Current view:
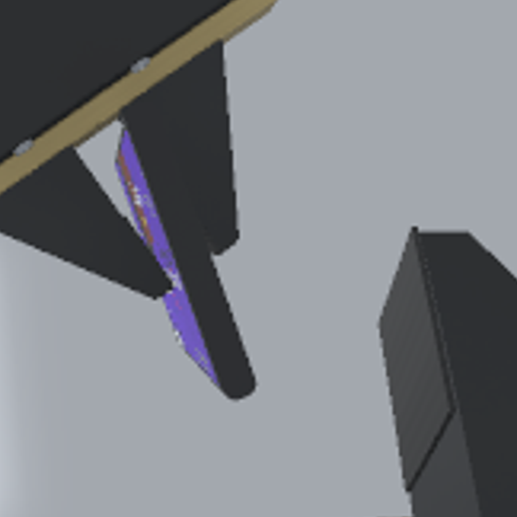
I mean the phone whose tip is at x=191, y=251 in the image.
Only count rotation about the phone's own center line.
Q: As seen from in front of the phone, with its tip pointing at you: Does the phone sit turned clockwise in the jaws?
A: Yes

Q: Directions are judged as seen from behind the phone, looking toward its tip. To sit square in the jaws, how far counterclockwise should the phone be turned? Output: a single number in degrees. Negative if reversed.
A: -15.8
